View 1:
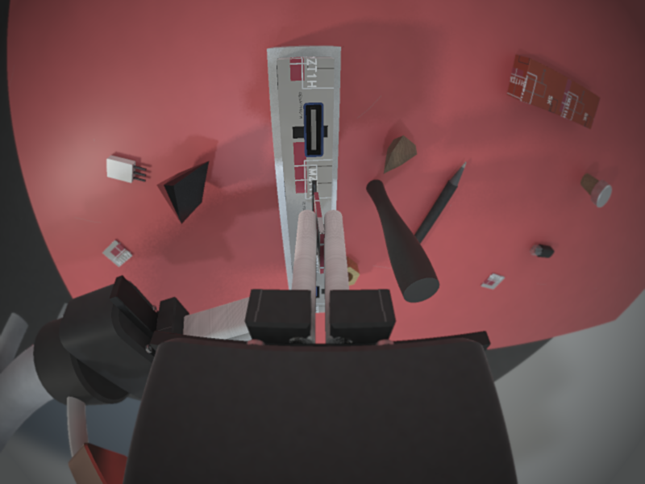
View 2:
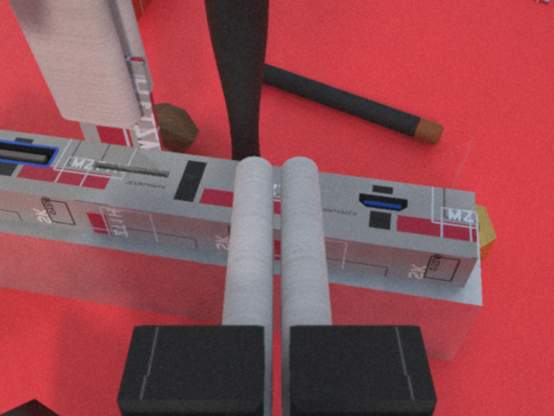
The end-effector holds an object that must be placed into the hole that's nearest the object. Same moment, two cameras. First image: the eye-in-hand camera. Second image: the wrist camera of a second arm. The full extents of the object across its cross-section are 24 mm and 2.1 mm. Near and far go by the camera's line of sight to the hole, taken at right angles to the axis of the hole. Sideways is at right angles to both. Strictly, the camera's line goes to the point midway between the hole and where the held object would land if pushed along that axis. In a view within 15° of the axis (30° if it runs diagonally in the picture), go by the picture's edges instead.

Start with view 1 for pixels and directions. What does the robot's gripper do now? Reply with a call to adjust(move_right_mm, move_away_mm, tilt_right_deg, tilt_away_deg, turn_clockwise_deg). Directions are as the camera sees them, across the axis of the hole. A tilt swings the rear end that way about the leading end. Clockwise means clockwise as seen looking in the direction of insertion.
adjust(0.0, 0.0, 0, 0, 0)
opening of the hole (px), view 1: (314, 200)
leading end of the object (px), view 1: (316, 211)
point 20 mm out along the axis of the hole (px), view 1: (317, 222)
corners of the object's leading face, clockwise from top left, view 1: (313, 192), (318, 191), (318, 229), (314, 230)
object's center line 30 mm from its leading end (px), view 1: (321, 251)
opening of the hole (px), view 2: (131, 168)
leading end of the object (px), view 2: (124, 143)
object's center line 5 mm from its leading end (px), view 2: (120, 131)
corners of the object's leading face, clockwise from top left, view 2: (88, 136), (163, 146), (161, 151), (85, 141)
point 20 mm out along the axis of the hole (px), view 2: (117, 121)
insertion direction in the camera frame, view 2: [0.00, 0.63, 0.77]
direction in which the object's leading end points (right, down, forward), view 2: [0.00, 0.64, 0.77]
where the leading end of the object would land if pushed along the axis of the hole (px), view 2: (131, 168)
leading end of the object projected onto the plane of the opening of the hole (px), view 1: (314, 200)
